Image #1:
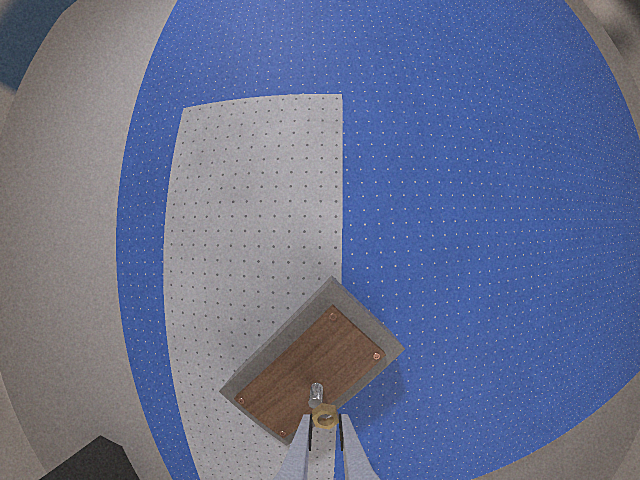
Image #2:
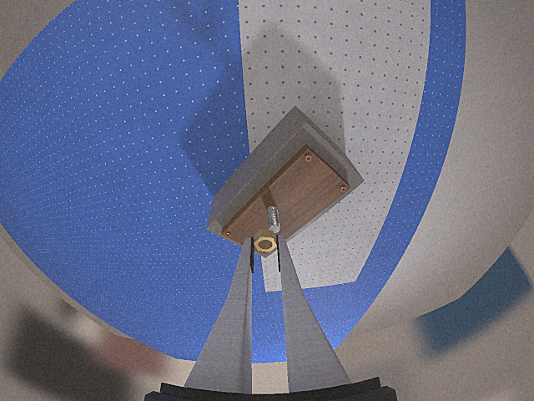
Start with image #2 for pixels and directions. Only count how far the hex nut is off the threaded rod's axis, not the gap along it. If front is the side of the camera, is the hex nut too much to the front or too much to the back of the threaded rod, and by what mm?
Too much to the front, 1.7 mm.
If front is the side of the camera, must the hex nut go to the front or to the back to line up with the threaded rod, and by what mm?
To the back, 1.7 mm.
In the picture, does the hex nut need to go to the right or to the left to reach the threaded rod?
It needs to go to the right.
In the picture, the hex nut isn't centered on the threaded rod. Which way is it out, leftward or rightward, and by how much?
Leftward, 7.4 mm
